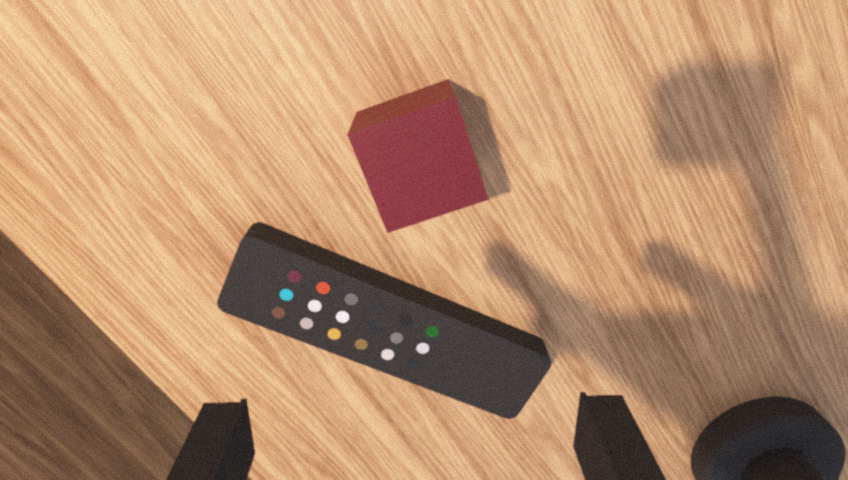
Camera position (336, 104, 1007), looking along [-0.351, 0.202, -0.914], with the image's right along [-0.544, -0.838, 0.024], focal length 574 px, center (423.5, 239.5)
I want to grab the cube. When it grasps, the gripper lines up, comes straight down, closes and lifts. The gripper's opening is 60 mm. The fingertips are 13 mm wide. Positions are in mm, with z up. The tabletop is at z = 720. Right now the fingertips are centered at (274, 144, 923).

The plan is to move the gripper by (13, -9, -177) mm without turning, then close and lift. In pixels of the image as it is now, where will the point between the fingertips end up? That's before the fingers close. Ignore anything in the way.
(413, 125)

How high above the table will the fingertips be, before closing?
26 mm

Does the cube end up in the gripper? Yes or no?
Yes

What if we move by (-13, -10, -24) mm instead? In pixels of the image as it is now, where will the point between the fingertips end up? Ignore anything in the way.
(482, 367)

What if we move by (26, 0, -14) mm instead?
(337, 282)

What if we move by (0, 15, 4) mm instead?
(348, 473)

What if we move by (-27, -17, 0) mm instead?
(562, 473)

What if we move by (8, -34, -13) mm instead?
(539, 267)

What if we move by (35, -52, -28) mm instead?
(542, 78)

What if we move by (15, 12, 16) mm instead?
(293, 465)
